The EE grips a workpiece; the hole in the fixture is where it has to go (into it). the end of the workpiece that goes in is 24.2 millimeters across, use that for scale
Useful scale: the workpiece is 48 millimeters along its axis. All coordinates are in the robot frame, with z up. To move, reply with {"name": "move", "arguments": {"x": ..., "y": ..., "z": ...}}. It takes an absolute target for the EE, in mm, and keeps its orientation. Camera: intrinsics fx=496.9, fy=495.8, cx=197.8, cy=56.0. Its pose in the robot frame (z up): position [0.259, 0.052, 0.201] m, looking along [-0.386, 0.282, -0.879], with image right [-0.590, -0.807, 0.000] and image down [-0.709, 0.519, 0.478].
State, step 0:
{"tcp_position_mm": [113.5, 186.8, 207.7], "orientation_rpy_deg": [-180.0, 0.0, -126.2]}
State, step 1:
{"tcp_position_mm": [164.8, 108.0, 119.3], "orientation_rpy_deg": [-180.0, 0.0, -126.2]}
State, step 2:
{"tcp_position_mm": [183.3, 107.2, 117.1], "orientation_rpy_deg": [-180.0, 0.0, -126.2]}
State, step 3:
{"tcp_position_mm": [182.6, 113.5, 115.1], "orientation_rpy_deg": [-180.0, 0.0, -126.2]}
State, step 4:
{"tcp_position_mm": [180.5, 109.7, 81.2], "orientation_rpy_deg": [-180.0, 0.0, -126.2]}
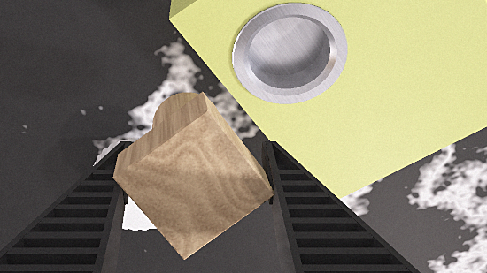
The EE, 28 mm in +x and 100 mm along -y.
{"name": "move", "arguments": {"x": 208.5, "y": 9.7, "z": 81.2}}
